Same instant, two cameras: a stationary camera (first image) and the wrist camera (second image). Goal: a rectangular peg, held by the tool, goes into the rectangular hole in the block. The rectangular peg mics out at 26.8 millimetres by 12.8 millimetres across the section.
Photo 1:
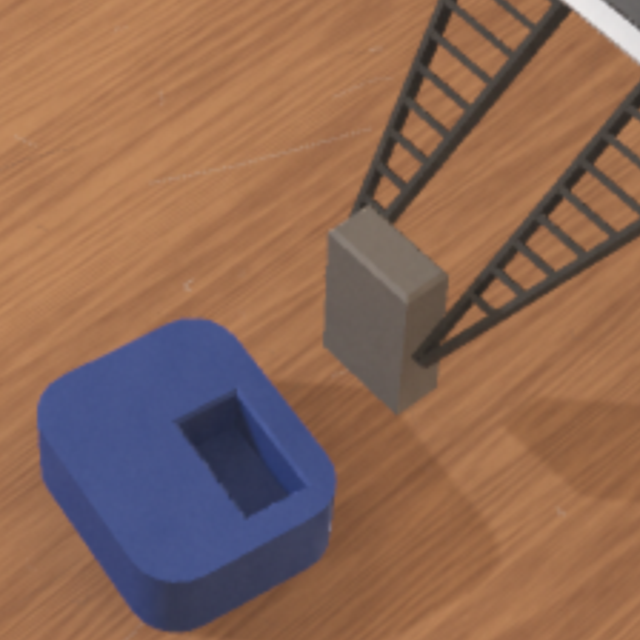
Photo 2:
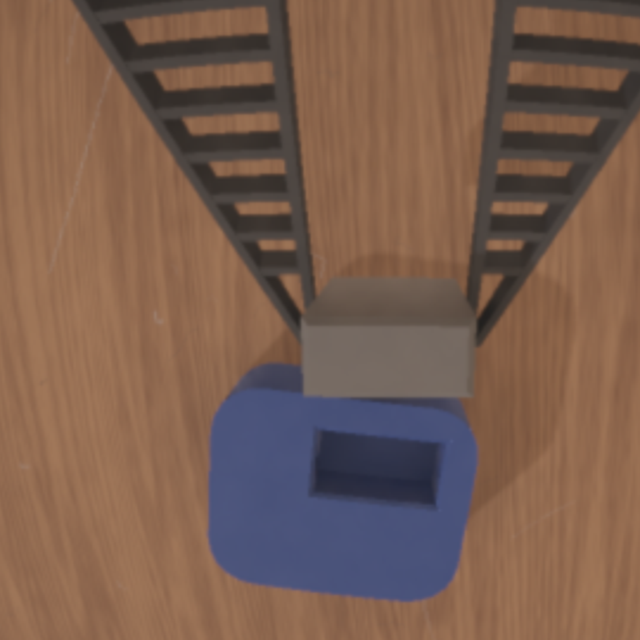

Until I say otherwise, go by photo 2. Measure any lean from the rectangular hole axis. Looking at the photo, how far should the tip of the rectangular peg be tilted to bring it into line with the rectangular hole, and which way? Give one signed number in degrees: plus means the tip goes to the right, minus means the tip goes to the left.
-1.9°

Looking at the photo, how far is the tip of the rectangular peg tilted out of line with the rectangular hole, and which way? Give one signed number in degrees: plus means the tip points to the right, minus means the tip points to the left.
1.9°

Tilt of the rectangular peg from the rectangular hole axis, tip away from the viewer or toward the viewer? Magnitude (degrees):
0.9° toward

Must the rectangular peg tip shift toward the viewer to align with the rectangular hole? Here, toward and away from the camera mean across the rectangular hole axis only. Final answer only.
no

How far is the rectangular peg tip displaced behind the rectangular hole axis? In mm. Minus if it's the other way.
-40.0

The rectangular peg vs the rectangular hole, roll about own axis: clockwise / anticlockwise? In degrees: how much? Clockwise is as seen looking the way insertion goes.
7.1° anticlockwise

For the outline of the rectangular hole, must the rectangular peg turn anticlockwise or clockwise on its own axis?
clockwise

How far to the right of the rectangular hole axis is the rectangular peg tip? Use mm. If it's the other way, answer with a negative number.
3.9

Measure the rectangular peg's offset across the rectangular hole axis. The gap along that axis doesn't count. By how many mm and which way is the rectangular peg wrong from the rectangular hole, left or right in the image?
3.9 mm right
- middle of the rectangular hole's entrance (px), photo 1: [241, 452]
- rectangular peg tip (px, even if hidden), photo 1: [379, 369]
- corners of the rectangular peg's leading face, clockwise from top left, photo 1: [329, 349], [361, 327], [429, 390], [397, 413]
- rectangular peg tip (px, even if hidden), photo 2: [393, 305]
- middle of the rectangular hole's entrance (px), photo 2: [378, 470]
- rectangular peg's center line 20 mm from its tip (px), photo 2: [391, 324]
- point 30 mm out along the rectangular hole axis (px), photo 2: [377, 530]
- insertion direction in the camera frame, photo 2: [-0.01, -0.23, 0.97]
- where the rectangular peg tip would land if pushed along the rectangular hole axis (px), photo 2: [393, 303]
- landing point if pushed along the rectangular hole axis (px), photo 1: [378, 375]

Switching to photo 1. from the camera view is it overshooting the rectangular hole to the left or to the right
to the right

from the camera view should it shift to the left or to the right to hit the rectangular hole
to the left
